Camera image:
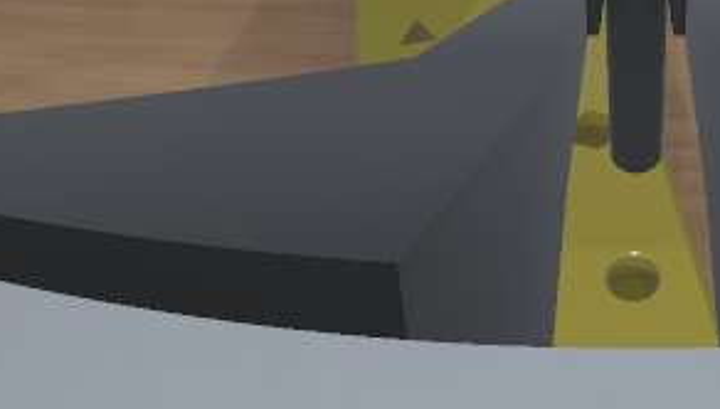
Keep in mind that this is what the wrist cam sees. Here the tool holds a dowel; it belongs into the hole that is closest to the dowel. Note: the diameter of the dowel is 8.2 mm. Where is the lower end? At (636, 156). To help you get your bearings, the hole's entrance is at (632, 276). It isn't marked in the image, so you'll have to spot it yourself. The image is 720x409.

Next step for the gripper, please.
It's lined up and straight, so guide it straight in.
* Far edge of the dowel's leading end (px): (636, 142)
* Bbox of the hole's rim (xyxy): [606, 254, 659, 299]
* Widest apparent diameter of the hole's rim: 53 px
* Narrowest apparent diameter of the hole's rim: 45 px
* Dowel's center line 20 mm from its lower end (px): (636, 76)
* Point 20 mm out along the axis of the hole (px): (632, 225)
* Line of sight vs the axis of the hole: 27.5°
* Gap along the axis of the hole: 41.2 mm
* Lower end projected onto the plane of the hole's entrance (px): (636, 275)
